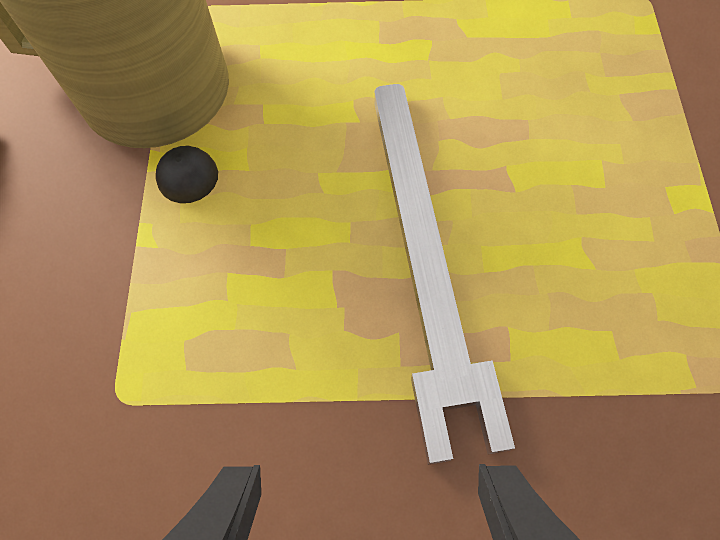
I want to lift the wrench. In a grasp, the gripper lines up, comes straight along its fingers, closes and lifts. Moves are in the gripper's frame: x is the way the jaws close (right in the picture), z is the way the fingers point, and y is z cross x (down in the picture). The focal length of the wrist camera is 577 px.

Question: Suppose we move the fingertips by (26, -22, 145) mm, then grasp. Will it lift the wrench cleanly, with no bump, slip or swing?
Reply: Yes.
